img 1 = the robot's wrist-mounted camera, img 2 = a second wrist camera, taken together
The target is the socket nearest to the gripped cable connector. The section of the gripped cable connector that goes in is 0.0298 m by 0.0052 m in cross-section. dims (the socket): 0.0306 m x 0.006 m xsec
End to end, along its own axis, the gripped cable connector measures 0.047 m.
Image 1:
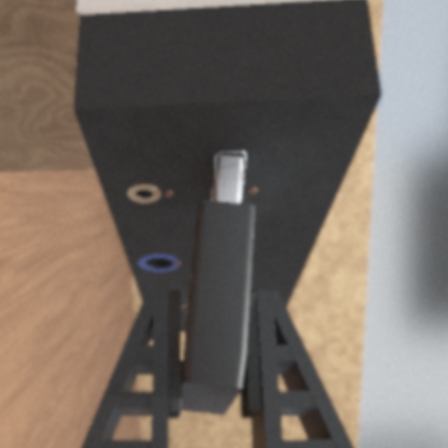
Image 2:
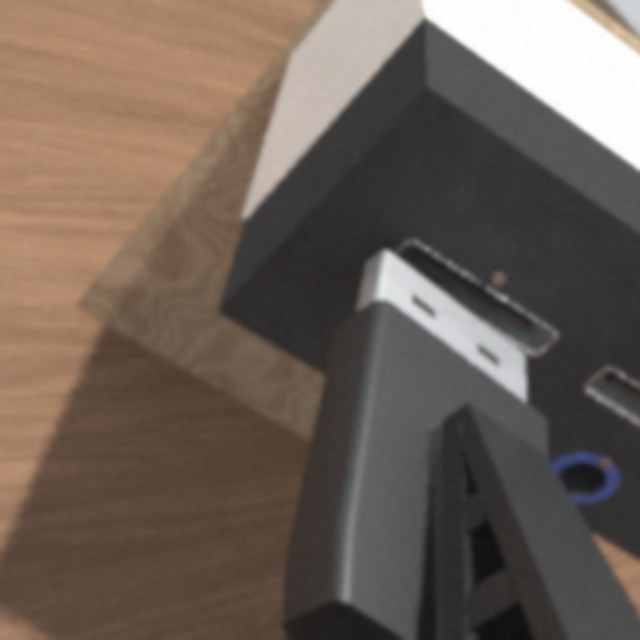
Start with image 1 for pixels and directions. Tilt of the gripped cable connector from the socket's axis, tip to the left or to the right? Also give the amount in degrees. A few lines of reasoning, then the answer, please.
Tip at (223, 196)
30 mm back along its center line: (213, 321)
If it were straight, that would be at (227, 322)
The difference has a component of 14.1 px to the left
At about 4.83 px/mm, that's 14.1 / 4.83 = 2.9 mm
Its rear end leans asin(2.9 / 30) = 6° that way, so its tip points to the right
=> 6° right
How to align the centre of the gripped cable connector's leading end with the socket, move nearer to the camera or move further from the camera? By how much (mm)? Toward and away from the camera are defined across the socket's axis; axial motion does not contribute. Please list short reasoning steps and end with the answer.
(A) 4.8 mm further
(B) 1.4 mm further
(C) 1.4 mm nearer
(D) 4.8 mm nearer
Image 1: tip at (223, 196), socket at (228, 190)
Image 2: tip at (446, 310), socket at (474, 299)
Let g be the gap along the axis, d the offset away from image 1's camera, and s the offset to the right in image 1
s ≈ -1.2 mm
In image 1 it looks 1.1 mm out along the axis: 0.86 g + 0.51 d = 1.1
In image 2 it looks -4.4 mm across the axis (right is positive): 0.76 d + 0.65 s = -4.4
Solving: g = 4.1 mm, d = -4.8 mm
=> A
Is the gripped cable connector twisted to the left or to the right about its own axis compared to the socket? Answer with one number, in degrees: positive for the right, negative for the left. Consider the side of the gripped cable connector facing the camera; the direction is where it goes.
4
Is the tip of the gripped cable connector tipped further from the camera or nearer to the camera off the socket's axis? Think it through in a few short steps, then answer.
Tip at (223, 196)
30 mm back along its center line: (213, 321)
If it were straight, that would be at (227, 322)
The difference has a component of 1.7 px nearer to the camera
At about 1.42 px/mm, that's 1.7 / 1.42 = 1.2 mm
Its rear end leans asin(1.2 / 30) = 2° that way, so its tip points further from the camera
=> further
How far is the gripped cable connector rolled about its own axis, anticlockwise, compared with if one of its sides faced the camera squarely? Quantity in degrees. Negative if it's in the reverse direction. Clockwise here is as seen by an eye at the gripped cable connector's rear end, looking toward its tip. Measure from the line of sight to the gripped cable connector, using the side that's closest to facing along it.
-3
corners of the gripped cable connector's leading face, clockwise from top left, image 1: (217, 154), (243, 156), (227, 229), (206, 227)
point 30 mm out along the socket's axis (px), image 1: (232, 311)
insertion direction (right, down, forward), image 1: [0.00, -0.95, 0.30]
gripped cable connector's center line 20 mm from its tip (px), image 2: (437, 434)
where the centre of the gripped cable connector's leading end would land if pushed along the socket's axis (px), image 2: (445, 290)
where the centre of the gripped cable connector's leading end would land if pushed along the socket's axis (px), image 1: (222, 180)
